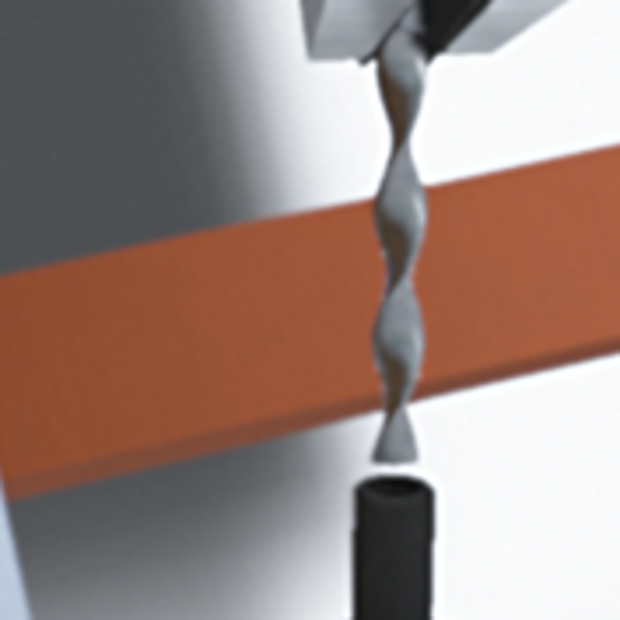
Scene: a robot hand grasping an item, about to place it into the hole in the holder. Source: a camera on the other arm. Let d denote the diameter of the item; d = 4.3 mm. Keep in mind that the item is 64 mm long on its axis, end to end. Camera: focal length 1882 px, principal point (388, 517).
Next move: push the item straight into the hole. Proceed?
Yes. It's lined up and straight, so slide it straight in.
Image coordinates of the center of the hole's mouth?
(394, 486)
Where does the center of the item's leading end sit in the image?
(394, 462)
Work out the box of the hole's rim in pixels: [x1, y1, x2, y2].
[367, 476, 422, 497]
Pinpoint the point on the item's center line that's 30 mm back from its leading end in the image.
(401, 96)
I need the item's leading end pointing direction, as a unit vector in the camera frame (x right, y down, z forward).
[-0.01, 0.92, 0.40]
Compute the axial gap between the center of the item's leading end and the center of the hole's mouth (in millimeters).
2 mm
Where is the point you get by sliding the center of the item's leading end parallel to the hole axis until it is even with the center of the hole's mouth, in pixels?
(394, 487)
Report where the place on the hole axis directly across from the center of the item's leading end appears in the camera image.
(395, 461)
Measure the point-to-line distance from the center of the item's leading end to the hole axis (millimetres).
0 mm
